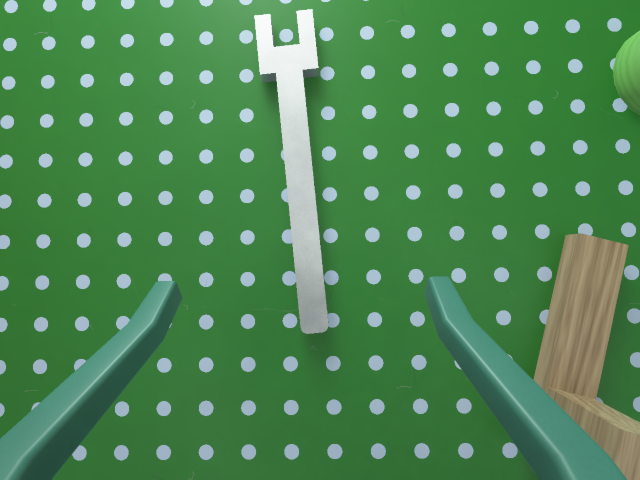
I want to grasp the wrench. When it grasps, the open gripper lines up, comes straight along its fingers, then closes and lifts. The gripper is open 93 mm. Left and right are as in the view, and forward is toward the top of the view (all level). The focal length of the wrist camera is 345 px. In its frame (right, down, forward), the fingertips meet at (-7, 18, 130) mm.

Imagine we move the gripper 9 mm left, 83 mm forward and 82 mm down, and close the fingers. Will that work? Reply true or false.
true

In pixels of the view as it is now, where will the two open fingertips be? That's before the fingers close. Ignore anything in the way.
(224, 147) and (371, 143)

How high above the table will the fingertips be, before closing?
10 mm
